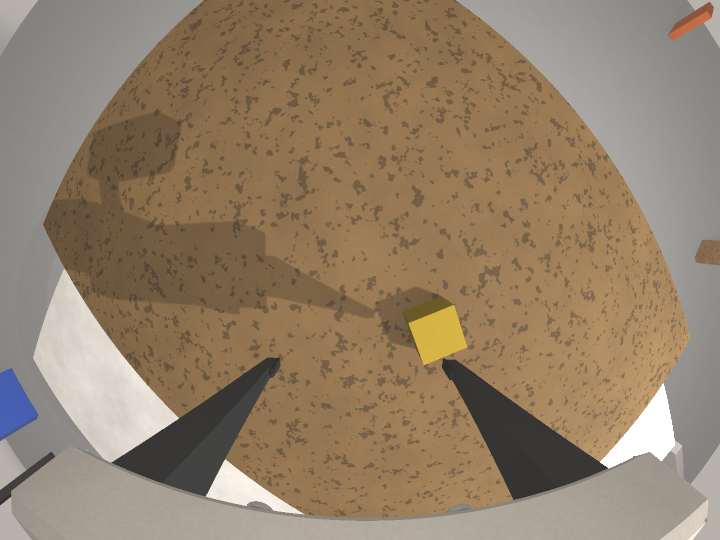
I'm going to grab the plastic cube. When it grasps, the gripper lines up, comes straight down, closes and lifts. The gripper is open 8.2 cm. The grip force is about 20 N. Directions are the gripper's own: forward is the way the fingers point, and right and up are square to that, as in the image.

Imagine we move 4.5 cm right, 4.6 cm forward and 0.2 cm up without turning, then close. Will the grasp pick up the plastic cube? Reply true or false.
true
